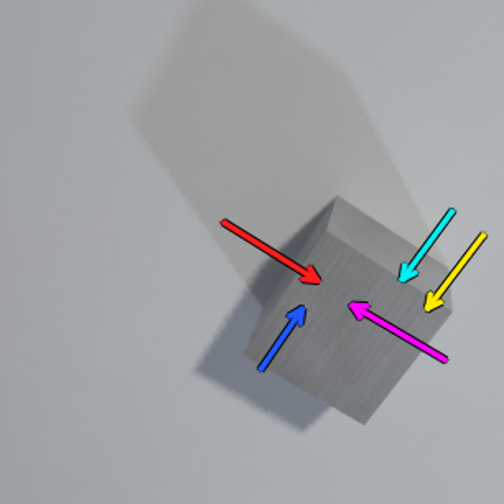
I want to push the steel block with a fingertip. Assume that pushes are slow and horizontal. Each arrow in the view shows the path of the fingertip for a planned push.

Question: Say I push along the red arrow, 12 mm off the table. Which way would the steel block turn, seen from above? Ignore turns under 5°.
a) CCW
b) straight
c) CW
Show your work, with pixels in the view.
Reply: The push goes from (223, 222) to (317, 280).
In the view, it goes mostly right.
The center of mass is at (350, 309). Projected to the push's height, it's at (352, 301).
The push's line passes through the center of mass.
Pushing right, through the center of mass, slides it with almost no turn.
Answer: b
